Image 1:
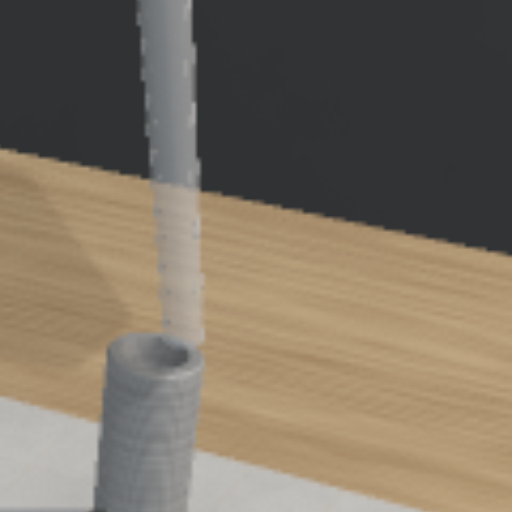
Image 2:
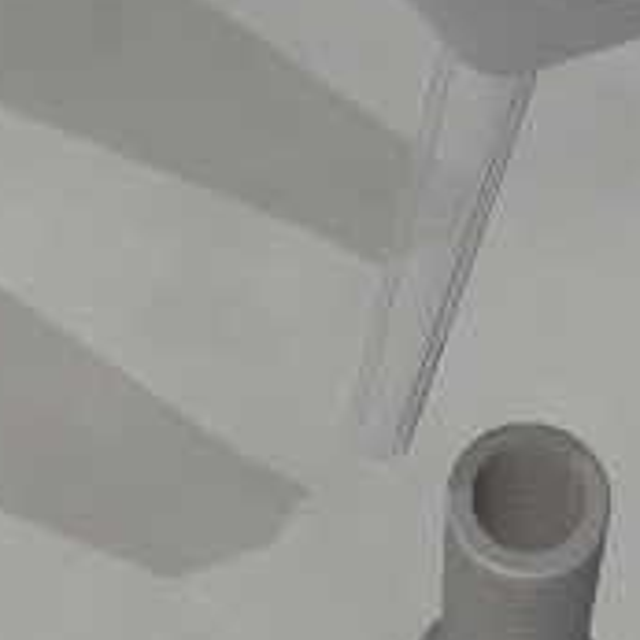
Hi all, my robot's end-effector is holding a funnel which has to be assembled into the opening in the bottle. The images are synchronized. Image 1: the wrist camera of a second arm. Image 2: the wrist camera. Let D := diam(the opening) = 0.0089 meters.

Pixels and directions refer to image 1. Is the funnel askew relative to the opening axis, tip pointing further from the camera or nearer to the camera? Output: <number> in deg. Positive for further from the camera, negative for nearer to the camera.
-6.4
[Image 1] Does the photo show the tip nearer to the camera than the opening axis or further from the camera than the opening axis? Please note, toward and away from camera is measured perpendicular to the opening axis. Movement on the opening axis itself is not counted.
Nearer
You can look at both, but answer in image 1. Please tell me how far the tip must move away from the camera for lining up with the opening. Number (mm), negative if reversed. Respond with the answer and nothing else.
+11.0
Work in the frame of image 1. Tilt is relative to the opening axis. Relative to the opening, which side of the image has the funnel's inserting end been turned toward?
Right
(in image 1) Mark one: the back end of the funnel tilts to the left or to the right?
left
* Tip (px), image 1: (184, 341)
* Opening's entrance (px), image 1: (156, 352)
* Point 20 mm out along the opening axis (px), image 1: (171, 208)
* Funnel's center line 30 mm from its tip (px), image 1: (170, 95)
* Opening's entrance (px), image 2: (529, 496)
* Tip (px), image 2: (379, 431)
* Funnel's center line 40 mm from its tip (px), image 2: (486, 68)
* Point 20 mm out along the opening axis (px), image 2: (543, 367)
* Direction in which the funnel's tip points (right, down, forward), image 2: [-0.21, 0.73, 0.65]
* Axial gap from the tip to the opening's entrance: 7.7 mm
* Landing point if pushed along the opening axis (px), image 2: (380, 477)
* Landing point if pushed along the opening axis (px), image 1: (178, 396)
